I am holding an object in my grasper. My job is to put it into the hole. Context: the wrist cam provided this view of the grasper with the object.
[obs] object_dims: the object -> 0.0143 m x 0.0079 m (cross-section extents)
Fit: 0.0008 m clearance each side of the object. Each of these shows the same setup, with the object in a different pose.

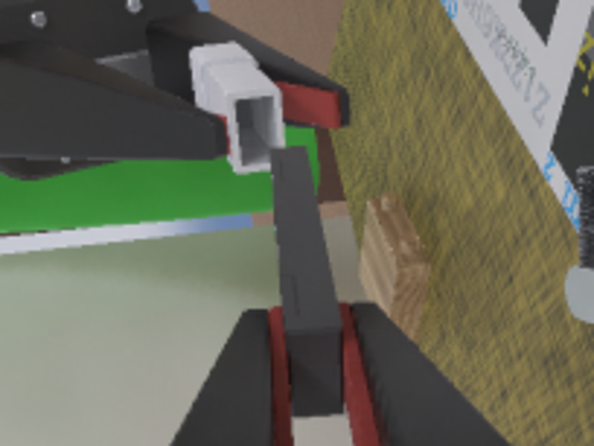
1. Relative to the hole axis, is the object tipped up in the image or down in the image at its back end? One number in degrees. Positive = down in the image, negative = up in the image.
4
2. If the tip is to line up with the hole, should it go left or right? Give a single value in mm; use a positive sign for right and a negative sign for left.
-2
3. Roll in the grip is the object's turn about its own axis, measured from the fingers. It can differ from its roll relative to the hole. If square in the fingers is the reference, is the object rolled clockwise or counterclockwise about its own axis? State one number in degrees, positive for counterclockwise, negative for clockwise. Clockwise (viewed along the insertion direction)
0
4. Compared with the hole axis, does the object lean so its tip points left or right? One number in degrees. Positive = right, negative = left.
8
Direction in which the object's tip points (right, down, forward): [-0.06, -0.50, 0.87]
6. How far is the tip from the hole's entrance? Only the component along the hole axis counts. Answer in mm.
Unclear from nearly end-on: about 12 to 37 mm. A side view would settle it.

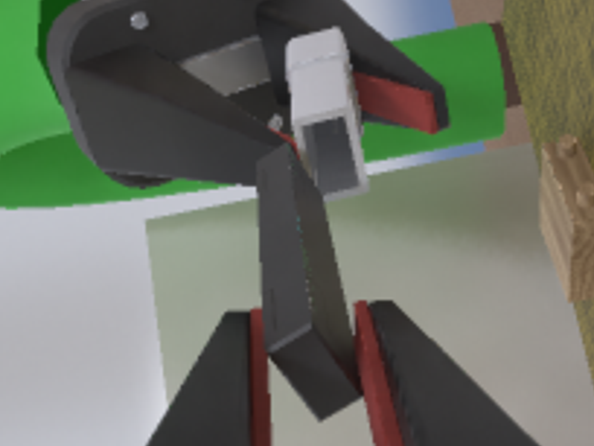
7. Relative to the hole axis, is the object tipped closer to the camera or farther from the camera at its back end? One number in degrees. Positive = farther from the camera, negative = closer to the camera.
-1
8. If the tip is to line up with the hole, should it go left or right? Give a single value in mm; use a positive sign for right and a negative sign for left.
9
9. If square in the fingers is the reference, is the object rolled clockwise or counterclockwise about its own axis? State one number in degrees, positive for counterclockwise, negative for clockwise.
30
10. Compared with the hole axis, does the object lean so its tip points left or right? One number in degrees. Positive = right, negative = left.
-3
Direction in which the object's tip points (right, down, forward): [-0.06, -0.50, 0.87]
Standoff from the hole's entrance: 0 mm

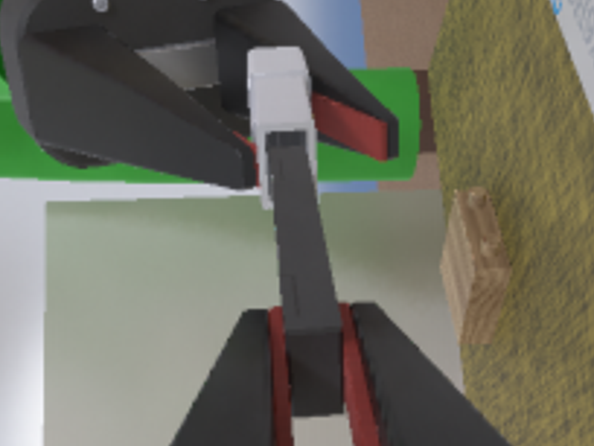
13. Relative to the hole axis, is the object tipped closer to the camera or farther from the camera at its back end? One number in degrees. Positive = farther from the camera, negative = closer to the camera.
0
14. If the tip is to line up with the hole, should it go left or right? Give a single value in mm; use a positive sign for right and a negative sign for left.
0
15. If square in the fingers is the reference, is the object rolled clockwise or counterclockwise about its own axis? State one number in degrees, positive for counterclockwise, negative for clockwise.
0
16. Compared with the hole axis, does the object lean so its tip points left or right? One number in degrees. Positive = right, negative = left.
0
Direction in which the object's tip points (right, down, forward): [-0.06, -0.50, 0.87]
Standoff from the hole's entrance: 9 mm

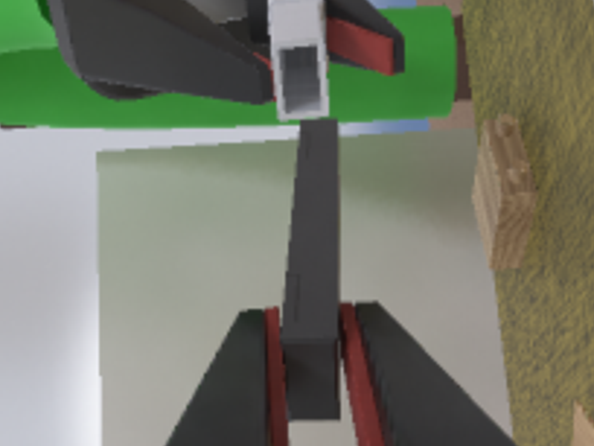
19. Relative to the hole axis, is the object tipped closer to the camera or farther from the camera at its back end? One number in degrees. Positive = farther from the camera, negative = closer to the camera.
2
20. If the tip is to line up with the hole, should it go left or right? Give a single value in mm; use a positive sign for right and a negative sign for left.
-4
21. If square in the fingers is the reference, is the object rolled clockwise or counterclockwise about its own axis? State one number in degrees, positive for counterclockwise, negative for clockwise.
0
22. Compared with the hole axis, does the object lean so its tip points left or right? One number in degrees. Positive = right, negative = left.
3
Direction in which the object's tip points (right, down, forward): [0.03, -0.57, 0.82]
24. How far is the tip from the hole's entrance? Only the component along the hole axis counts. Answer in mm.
Unclear at this size: about 23 to 49 mm. A closer look would help.

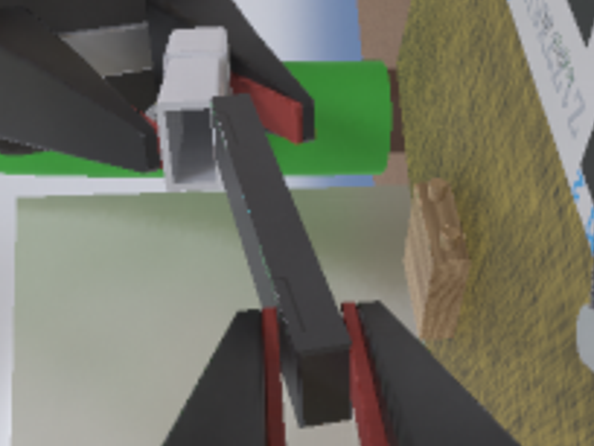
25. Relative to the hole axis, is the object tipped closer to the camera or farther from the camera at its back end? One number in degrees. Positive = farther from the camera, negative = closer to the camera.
8
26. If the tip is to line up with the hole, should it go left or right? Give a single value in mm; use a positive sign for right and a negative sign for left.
-8
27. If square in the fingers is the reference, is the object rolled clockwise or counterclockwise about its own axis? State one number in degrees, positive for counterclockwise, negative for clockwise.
-1
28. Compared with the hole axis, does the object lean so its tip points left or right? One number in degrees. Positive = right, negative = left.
-10
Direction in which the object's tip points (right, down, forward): [-0.21, -0.62, 0.75]
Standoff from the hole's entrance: 5 mm

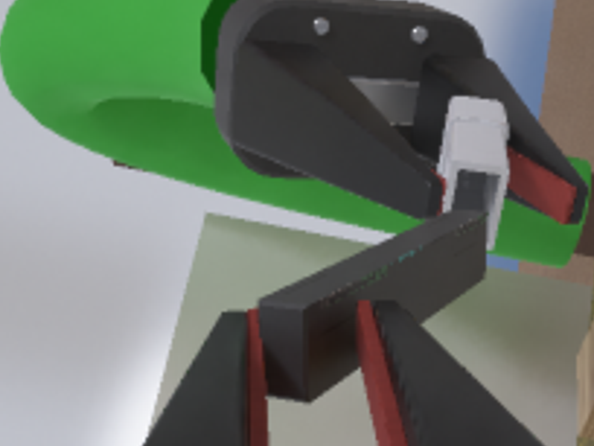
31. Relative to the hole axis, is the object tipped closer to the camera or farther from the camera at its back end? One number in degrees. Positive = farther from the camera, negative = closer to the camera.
-8
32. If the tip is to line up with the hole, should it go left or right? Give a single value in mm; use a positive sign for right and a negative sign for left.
1
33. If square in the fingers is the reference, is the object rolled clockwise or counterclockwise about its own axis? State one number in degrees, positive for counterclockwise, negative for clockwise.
-3
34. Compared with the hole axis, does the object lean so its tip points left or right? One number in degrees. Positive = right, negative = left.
18
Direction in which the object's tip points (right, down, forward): [0.45, -0.30, 0.84]
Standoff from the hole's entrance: 16 mm

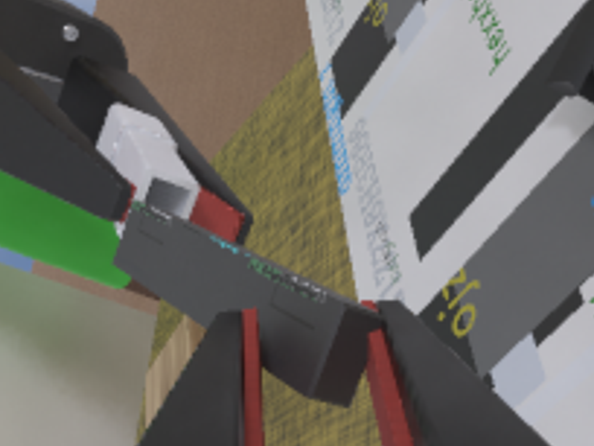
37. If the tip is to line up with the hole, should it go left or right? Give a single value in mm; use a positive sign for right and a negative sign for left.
6
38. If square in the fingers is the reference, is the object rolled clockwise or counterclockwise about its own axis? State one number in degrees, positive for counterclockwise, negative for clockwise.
-27
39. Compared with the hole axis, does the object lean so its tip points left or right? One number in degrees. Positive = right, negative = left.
-14
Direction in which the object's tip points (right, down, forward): [-0.48, -0.32, 0.82]
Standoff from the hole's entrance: 20 mm

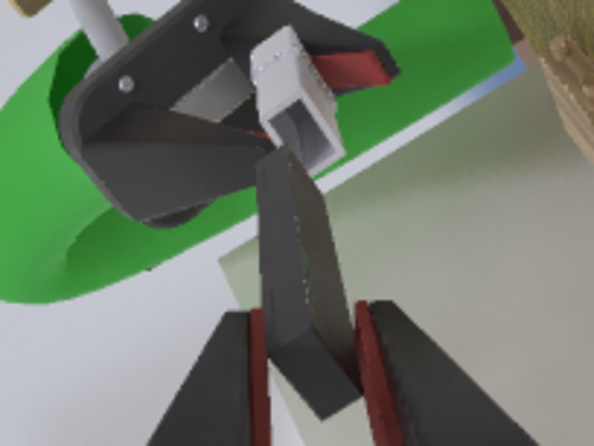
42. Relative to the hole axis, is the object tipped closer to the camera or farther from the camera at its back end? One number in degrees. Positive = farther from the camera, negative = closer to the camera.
0
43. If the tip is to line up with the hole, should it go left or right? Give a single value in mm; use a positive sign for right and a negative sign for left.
4
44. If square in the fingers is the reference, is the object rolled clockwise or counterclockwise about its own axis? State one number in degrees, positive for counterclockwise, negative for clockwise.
32
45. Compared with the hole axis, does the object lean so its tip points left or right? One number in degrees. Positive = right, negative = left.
0
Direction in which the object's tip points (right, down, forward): [-0.06, -0.50, 0.87]
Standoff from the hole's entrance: 29 mm
